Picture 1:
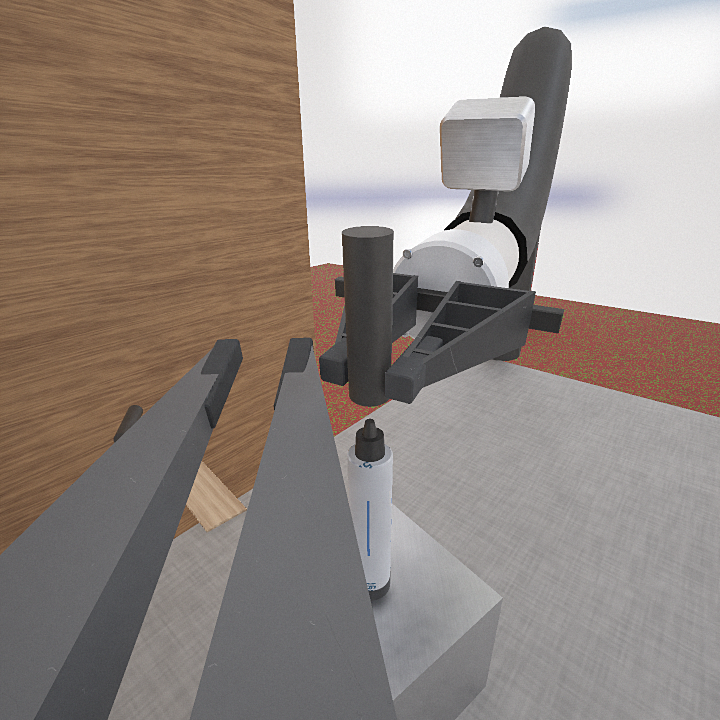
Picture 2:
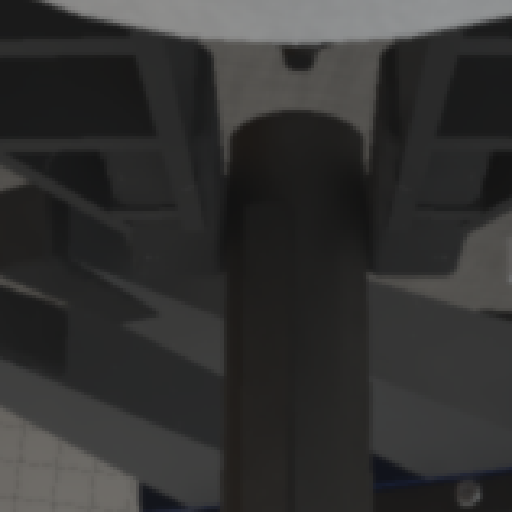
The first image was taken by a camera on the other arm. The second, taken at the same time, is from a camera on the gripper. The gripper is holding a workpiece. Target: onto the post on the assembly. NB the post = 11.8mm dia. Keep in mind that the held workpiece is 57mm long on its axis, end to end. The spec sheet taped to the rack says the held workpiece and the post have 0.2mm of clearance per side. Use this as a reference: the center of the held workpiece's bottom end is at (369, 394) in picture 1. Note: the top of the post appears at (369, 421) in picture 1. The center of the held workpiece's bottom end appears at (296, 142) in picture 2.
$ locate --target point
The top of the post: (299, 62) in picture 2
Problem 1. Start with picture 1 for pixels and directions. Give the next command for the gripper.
Tilt the workpiece's back end 6 degrees away from the camera, pivoting on its leading end. Then guide it straight on.
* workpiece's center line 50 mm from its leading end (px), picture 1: (368, 256)
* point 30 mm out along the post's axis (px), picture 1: (369, 346)
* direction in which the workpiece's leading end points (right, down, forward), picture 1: [0.02, 0.86, 0.51]
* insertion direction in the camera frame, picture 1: [0.01, 0.91, 0.42]
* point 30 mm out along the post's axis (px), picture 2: (288, 293)
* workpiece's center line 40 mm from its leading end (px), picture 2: (296, 496)
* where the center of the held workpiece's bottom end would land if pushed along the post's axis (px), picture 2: (300, 62)
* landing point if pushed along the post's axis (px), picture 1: (370, 421)

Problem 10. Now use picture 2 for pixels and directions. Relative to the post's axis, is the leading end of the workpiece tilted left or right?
left
